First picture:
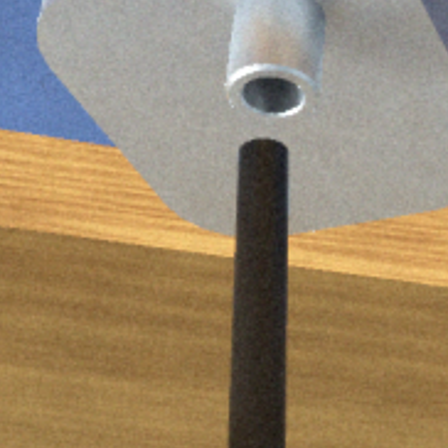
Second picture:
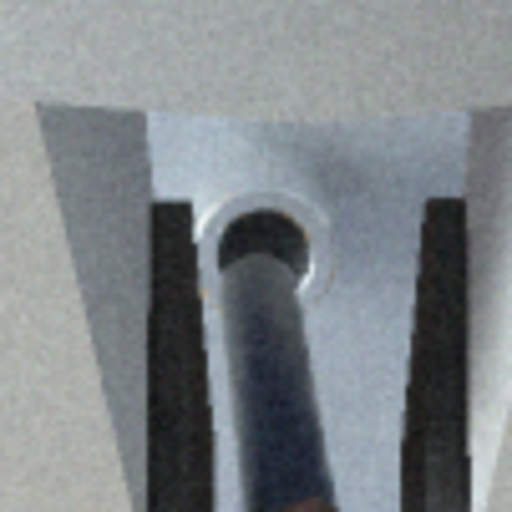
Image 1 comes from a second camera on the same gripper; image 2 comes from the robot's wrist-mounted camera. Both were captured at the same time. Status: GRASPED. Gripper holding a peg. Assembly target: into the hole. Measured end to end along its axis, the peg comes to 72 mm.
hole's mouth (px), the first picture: [272, 97]

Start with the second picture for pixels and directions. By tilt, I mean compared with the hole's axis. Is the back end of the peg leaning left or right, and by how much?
Right, 3.5°
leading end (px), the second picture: [257, 292]
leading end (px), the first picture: [263, 153]
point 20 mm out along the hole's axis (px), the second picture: [259, 360]
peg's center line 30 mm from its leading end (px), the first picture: [257, 429]
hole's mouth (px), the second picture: [264, 257]
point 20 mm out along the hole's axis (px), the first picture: [256, 263]
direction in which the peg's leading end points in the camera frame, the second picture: [-0.04, -0.45, 0.89]

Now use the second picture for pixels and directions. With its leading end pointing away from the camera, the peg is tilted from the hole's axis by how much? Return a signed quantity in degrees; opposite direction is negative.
+0.7
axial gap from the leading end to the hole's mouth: 7.2 mm
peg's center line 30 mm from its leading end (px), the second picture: [283, 461]
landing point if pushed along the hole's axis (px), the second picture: [259, 257]
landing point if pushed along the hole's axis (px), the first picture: [269, 96]
